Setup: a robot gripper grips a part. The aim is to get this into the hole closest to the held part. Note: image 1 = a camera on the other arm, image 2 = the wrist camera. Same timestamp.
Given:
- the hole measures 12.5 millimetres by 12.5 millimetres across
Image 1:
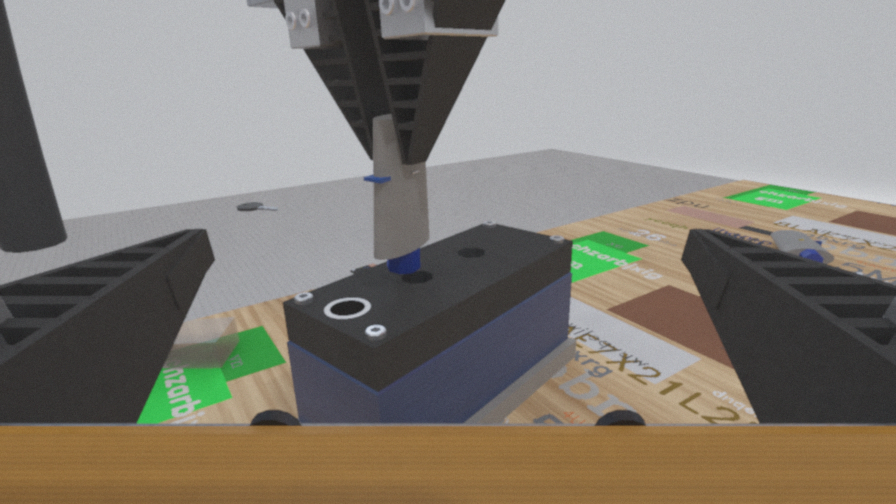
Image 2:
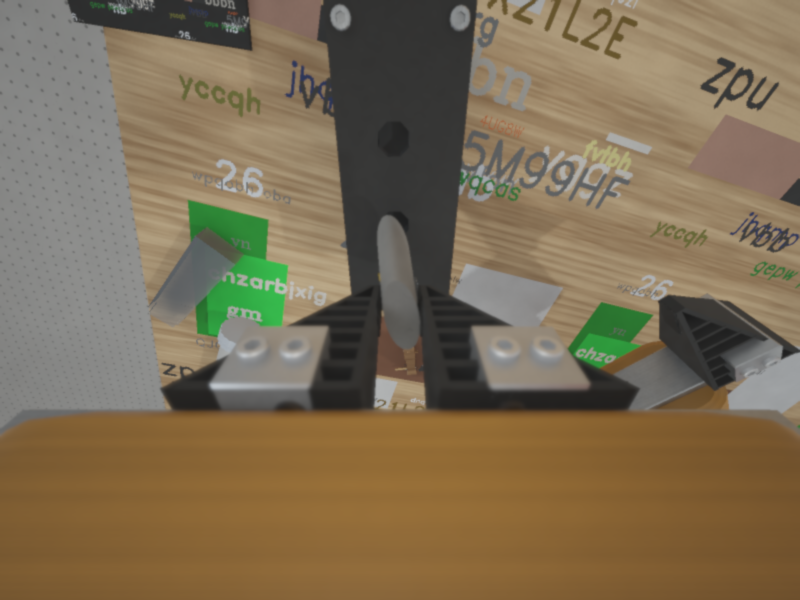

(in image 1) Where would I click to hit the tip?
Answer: (403, 267)

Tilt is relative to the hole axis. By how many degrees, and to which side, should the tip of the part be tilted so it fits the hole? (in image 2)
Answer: 2.3° to the right

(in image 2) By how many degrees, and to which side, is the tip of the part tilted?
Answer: 2.3° to the left

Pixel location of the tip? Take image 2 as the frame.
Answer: (393, 242)

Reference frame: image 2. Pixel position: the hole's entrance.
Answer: (394, 225)

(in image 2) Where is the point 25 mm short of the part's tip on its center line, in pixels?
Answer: (396, 268)

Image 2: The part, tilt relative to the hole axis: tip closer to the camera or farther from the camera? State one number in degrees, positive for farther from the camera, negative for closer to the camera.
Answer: 0.0

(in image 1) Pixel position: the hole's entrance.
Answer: (417, 276)

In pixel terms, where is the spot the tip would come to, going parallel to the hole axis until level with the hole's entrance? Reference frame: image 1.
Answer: (404, 281)

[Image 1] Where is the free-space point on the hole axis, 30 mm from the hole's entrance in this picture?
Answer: (413, 203)

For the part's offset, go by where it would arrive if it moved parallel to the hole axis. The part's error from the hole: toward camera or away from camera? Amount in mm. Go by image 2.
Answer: Away from camera, 6 mm.

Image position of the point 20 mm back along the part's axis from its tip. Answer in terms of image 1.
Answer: (402, 218)

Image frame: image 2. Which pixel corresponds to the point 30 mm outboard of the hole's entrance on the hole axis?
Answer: (395, 252)

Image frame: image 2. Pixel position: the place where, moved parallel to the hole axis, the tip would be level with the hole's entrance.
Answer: (393, 238)
